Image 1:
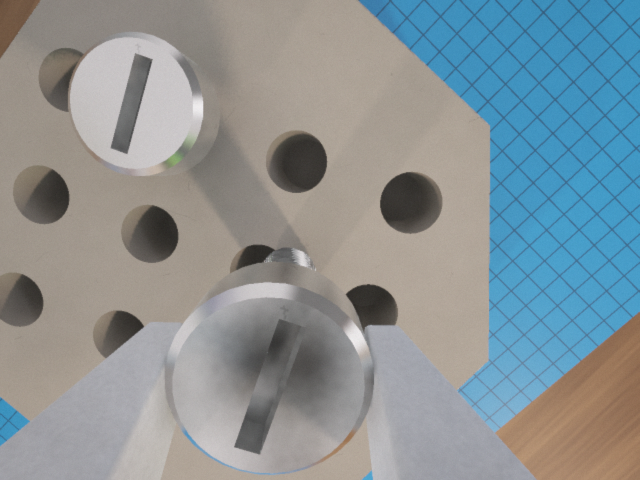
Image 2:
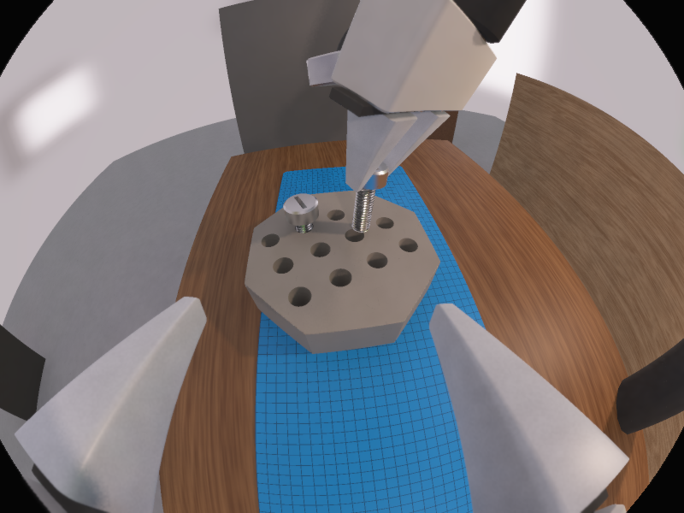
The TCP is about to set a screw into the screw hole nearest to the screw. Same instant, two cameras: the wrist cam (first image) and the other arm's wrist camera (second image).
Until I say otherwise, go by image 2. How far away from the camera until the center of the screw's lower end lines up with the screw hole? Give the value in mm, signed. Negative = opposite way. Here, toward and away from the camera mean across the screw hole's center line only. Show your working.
Image 2: tip at [360, 227], screw hole at [354, 235]
Image 1: tip at [288, 273], screw hole at [258, 273]
Let g be the gap along the axis, d the offset away from image 2's camera, and s the offset to the right in image 2
s ≈ 4.8 mm
In image 2 it looks 7.1 mm out along the axis: 0.73 g + 0.68 d - 0.01 s = 7.1
In image 1 it looks -5.5 mm out along the axis: 0.31 g - 0.93 d + 0.2 s = -5.5
Solving: g = 2.5 mm, d = 7.8 mm
Final answer: -7.8
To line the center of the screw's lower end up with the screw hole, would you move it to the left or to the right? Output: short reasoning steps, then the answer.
Tip at [360, 227], screw hole at [354, 235]
Gap along the axis ≈ 2.5 mm
Pushed straight in, it lands at [360, 229]
Its miss has a component of 5.3 px to the right
Scale that way ≈ 1.11 px/mm
Offset = 5.3 / 1.11 = 4.8 mm
Final answer: left
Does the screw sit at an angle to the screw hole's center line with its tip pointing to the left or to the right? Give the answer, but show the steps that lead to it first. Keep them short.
Tip at [360, 227]
30 mm back along its center line: [364, 199]
If it were straight, that would be at [361, 200]
The difference has a component of 2.9 px to the right
At about 1.21 px/mm, that's 2.9 / 1.21 = 2.4 mm
Its rear end leans asin(2.4 / 30) = 5° that way, so its tip points to the left
Final answer: left
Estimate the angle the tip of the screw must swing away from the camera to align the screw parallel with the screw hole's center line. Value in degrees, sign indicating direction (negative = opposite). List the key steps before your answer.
Tip at [360, 227]
30 mm back along its center line: [364, 199]
If it were straight, that would be at [361, 200]
The difference has a component of 1.1 px further from the camera
At about 0.68 px/mm, that's 1.1 / 0.68 = 1.6 mm
Its rear end leans asin(1.6 / 30) = 3° that way, so its tip points nearer to the camera
Final answer: 3
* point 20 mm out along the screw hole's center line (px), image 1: [242, 292]
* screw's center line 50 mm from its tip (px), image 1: [275, 351]
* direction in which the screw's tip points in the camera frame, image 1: [-0.03, -0.19, 0.98]
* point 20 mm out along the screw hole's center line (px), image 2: [355, 217]
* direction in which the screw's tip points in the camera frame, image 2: [-0.06, 0.70, 0.71]
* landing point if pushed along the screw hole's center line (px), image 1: [289, 271]
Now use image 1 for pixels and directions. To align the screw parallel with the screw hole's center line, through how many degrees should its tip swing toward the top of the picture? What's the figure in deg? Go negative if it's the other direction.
-2
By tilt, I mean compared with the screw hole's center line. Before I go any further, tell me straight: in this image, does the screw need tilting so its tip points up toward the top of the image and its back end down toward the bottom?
No
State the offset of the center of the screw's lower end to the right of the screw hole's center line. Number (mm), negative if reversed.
9.1
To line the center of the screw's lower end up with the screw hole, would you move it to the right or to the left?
left
